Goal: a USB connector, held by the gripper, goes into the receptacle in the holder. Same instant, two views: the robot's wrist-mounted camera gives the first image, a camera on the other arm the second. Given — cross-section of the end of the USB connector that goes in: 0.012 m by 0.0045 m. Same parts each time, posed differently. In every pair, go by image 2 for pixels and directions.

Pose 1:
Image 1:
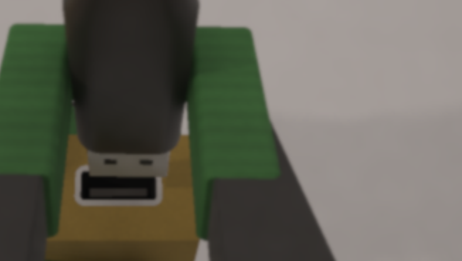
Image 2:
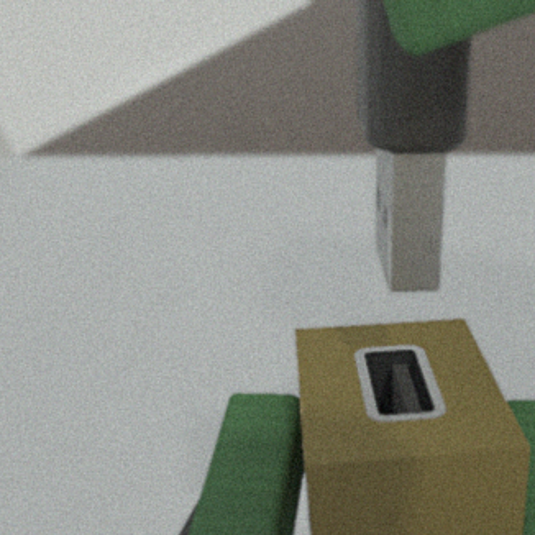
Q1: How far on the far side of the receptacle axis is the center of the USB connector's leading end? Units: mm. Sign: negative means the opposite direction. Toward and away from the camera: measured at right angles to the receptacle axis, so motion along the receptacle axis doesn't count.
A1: 2

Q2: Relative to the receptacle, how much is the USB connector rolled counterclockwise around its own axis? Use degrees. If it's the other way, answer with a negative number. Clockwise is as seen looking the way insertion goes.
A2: -1
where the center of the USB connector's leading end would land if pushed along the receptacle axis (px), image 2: [405, 372]
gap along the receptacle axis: 11 mm

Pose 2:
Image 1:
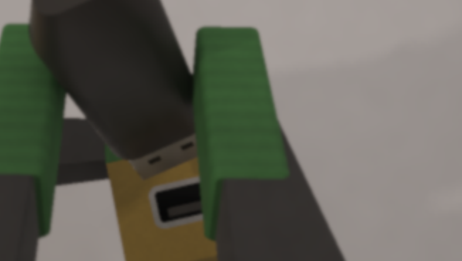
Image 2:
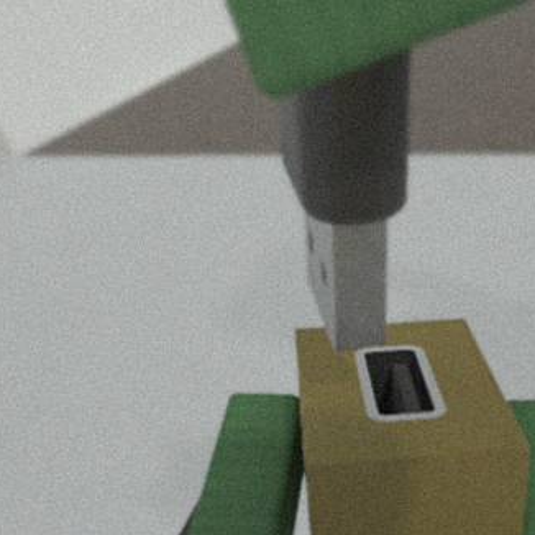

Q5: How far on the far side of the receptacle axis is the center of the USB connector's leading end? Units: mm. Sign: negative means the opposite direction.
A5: -3

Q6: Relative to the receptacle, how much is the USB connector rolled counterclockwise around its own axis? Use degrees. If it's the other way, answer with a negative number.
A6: 8
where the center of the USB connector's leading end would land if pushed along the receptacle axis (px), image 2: [347, 395]
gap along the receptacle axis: 8 mm
